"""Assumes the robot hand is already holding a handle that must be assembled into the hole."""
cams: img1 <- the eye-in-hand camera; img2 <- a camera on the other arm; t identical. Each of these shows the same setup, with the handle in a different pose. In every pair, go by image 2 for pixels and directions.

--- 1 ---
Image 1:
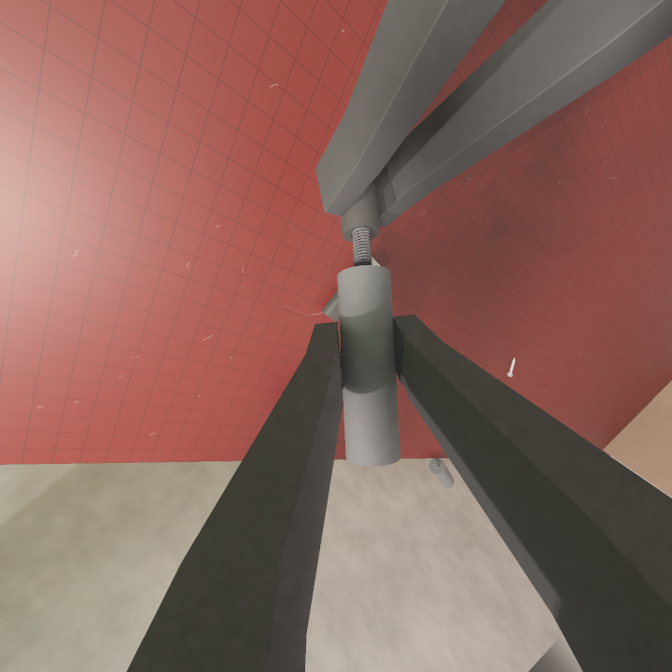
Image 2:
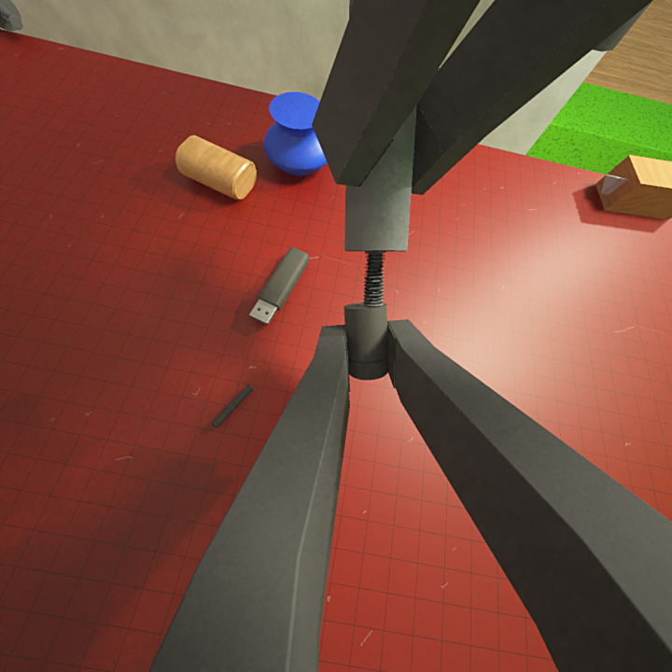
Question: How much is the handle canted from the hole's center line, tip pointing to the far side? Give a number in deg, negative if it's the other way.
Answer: 1

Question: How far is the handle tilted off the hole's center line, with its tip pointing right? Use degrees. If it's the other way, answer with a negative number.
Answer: -5

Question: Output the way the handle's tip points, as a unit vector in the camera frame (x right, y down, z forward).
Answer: [0.00, 0.96, 0.27]

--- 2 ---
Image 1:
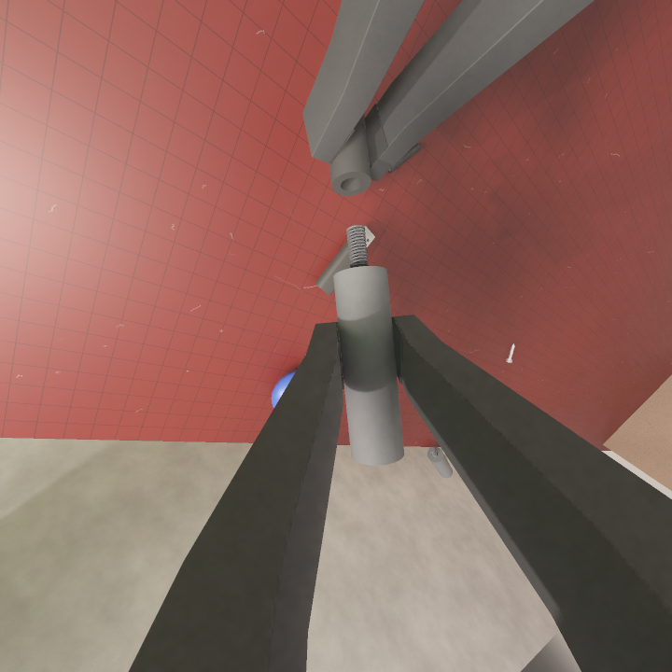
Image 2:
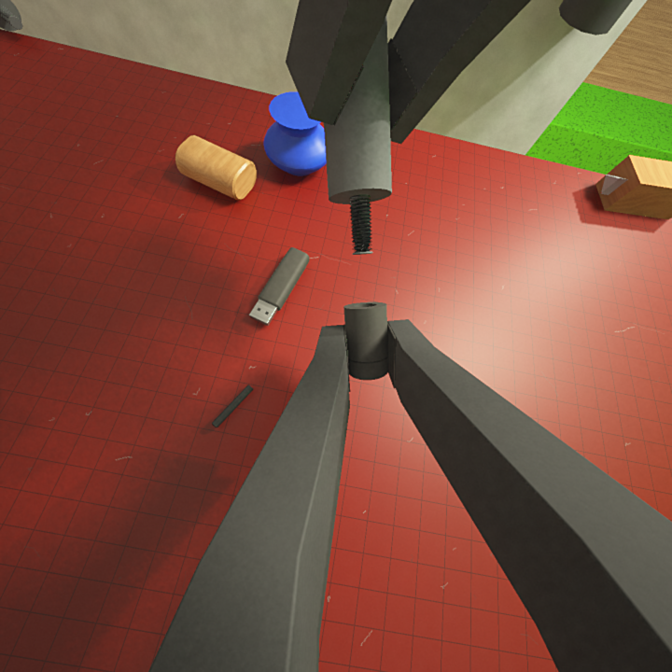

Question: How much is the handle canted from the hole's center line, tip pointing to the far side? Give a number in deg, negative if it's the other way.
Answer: 0

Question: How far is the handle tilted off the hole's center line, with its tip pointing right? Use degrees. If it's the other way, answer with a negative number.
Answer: 0

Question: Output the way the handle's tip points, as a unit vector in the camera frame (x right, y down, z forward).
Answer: [0.07, 0.96, 0.25]

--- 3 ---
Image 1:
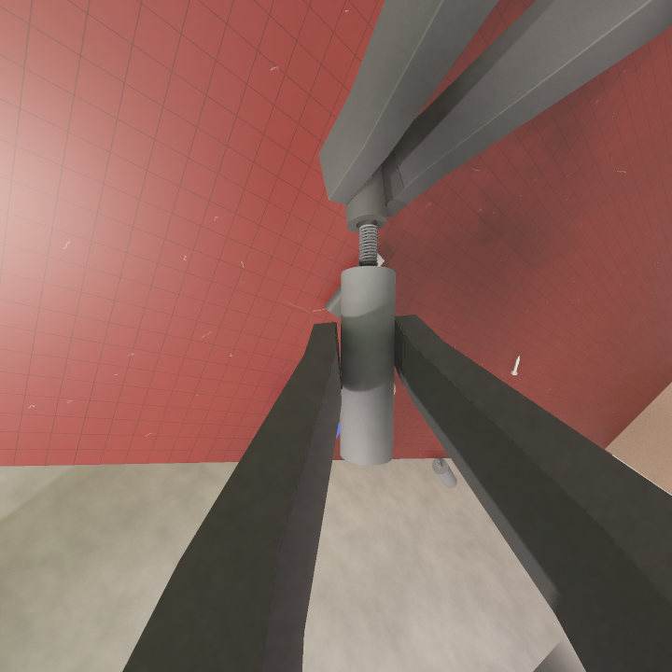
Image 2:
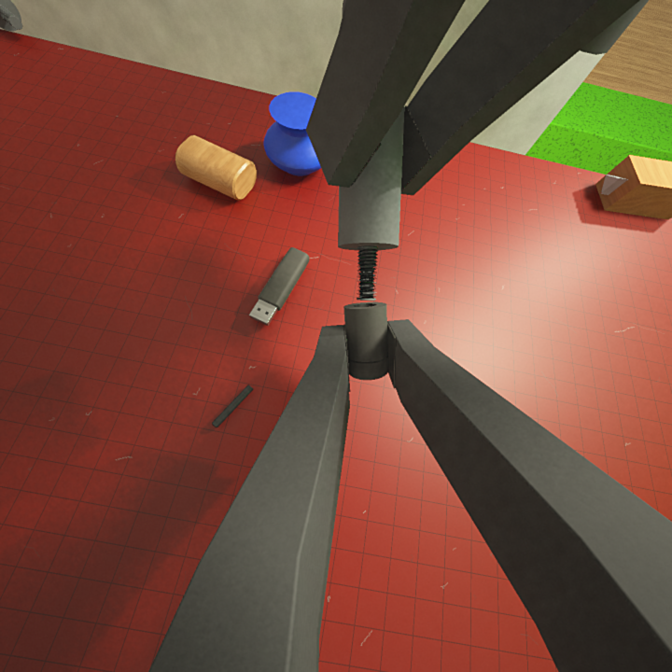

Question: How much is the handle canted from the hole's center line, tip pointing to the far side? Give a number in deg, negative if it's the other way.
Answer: -4

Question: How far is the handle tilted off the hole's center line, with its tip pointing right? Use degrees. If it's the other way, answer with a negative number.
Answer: -4

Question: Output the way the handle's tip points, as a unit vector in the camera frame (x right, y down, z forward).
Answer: [-0.01, 0.98, 0.19]

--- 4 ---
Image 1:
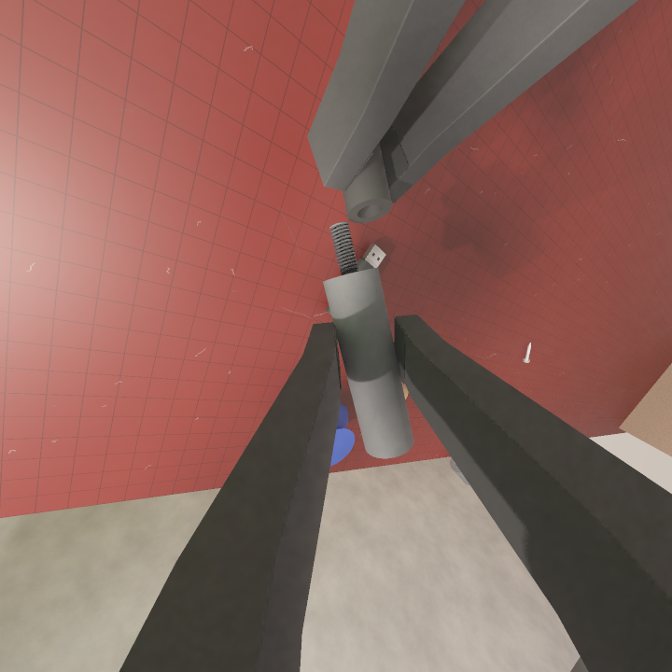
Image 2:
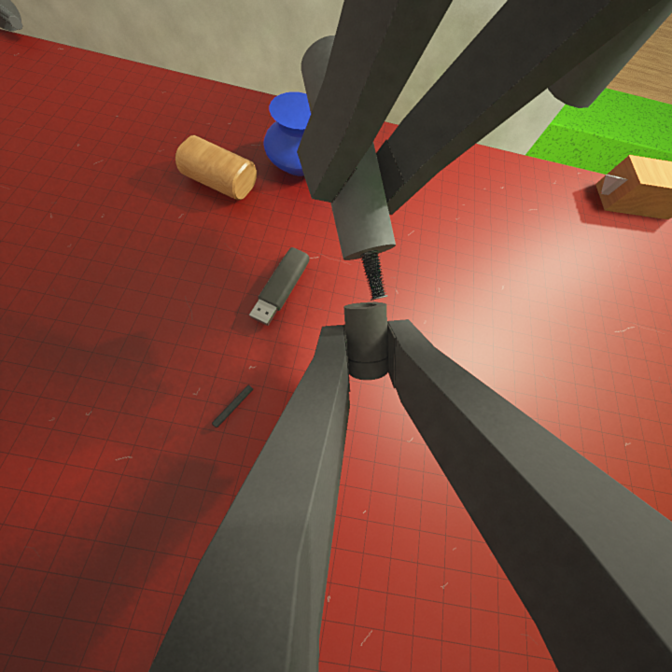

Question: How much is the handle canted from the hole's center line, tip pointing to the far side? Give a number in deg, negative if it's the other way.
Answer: -6

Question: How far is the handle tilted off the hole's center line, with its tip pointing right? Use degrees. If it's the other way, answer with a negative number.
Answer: 10

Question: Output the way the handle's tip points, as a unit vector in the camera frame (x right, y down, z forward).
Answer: [0.23, 0.97, 0.12]

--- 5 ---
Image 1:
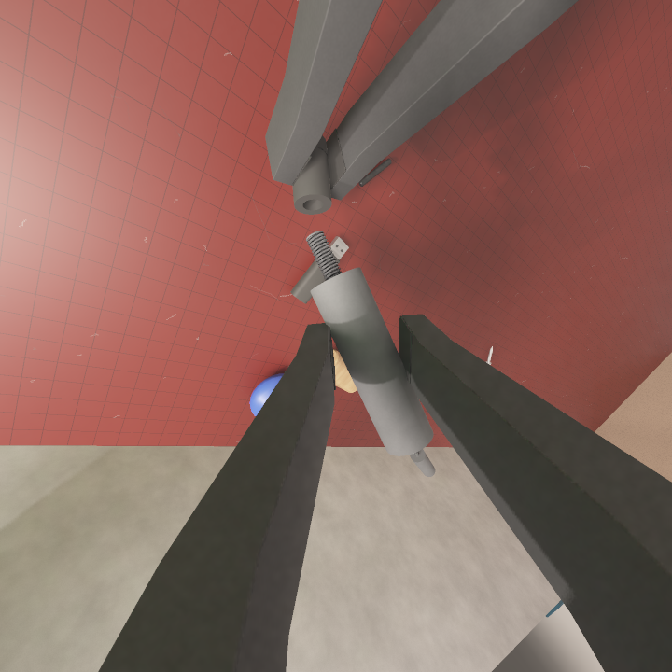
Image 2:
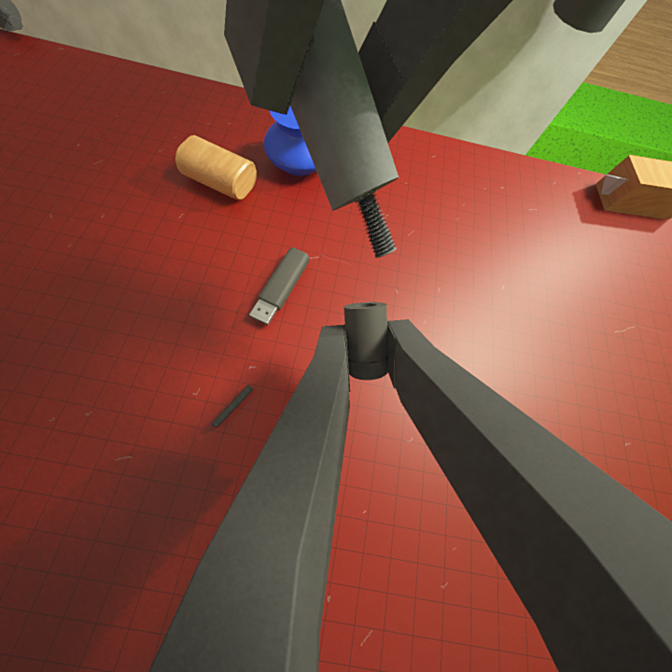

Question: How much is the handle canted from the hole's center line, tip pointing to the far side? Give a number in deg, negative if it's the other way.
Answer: 10

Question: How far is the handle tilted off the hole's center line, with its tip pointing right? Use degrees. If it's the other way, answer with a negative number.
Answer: 19

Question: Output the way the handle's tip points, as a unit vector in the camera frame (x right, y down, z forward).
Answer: [0.41, 0.85, 0.34]
